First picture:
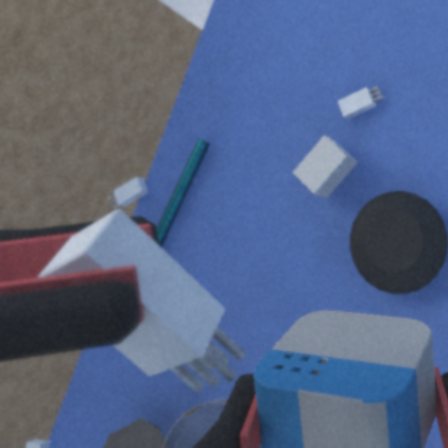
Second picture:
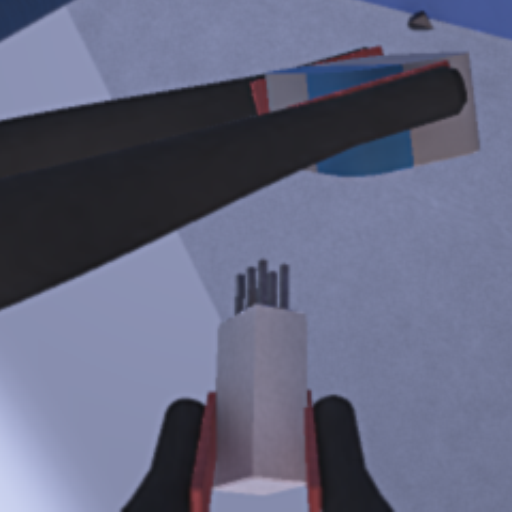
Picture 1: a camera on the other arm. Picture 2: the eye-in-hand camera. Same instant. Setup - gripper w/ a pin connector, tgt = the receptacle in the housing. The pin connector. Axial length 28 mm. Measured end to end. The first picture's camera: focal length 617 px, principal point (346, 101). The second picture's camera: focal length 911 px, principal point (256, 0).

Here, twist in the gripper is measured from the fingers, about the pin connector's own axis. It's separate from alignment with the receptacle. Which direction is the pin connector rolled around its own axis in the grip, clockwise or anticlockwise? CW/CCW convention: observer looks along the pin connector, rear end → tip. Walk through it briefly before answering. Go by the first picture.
Across its tip, its midline runs from (215, 386) to (227, 359)
Square in the fingers, that would run from (221, 382) to (221, 362)
So it's rolled about 30° clockwise
Answer: clockwise
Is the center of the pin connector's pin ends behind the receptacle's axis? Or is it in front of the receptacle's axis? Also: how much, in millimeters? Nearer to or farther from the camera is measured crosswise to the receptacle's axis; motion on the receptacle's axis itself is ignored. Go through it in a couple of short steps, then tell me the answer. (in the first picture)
The first picture: tip at (221, 372), receptacle at (300, 363)
The second picture: tip at (262, 270), receptacle at (367, 166)
Let g be the gap along the axis, d the offset away from the first picture's camera, and s the offset to the right in the first picture
s ≈ -12.7 mm
In the first picture it looks 0.4 mm out along the axis: 0.86 g + 0.5 d + 0.03 s = 0.4
In the second picture it looks -17.0 mm across the axis (right is positive): 1.0 d - 0.05 s = -17.0
Solving: g = 11.2 mm, d = -17.6 mm
Answer: in front, 17.6 mm
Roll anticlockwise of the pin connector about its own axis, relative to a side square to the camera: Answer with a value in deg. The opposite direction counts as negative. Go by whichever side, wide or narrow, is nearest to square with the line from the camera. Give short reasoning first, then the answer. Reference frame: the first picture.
Across its tip, its midline runs from (215, 386) to (227, 359)
Square to the camera, that would run from (210, 386) to (232, 359)
So it's rolled about 34° anticlockwise
Answer: +34
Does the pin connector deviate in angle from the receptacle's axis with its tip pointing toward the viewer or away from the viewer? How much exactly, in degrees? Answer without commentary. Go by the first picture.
away, 6°
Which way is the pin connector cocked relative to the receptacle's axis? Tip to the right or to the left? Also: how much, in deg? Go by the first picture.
right, 35°
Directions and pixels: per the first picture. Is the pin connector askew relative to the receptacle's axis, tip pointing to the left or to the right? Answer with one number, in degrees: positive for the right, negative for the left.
+35
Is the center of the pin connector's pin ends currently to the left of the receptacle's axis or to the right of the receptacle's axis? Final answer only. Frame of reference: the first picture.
left
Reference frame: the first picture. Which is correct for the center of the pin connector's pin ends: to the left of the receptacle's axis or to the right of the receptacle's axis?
left
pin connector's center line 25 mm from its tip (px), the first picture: (95, 259)
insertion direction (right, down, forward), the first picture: [0.08, 0.99, 0.14]
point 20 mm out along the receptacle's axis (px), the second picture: (382, 292)
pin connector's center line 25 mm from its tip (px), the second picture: (259, 459)
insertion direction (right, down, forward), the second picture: [-0.11, -0.99, 0.02]
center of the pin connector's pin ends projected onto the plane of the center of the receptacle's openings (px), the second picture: (253, 194)
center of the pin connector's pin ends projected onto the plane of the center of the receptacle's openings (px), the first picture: (229, 442)
